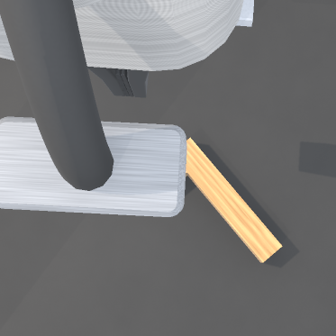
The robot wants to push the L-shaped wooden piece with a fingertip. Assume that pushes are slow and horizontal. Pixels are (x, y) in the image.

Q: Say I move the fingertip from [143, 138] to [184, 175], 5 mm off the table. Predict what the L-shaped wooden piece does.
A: It slides along with almost no turn.
